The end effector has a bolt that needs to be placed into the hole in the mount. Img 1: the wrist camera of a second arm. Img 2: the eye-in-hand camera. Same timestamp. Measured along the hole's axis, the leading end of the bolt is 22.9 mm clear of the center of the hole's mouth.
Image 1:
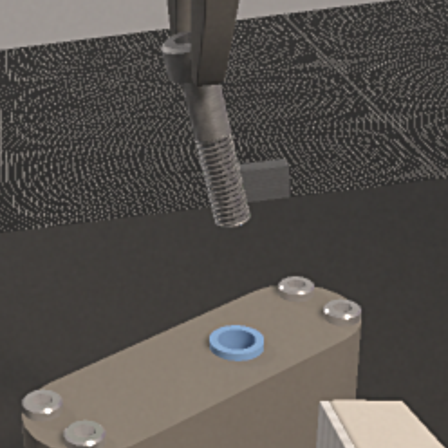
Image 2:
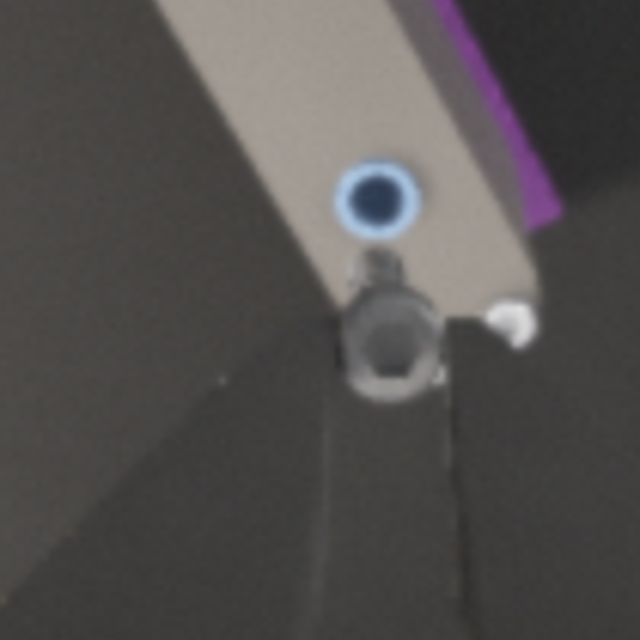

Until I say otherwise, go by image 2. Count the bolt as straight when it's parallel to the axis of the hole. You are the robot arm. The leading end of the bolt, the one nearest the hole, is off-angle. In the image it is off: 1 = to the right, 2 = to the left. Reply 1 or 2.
2

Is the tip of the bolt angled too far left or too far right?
Too far left

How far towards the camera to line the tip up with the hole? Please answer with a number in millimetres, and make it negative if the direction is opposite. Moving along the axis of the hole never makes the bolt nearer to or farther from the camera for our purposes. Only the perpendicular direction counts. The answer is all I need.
-1

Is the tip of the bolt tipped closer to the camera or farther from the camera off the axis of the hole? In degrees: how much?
12 degrees farther

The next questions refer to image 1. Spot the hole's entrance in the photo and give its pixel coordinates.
(236, 339)

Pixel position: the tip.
(232, 219)

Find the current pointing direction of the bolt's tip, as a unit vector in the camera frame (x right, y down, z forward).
[0.27, 0.86, 0.42]

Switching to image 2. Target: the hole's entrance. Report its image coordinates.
(377, 201)

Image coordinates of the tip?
(376, 274)

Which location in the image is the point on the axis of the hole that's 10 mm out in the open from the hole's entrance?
(376, 235)

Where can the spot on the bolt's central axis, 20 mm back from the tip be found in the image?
(385, 318)

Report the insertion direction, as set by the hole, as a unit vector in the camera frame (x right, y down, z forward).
[0.10, -0.42, 0.90]

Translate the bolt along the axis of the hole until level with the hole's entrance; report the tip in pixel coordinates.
(378, 192)

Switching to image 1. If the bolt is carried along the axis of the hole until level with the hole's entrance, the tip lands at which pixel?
(230, 339)
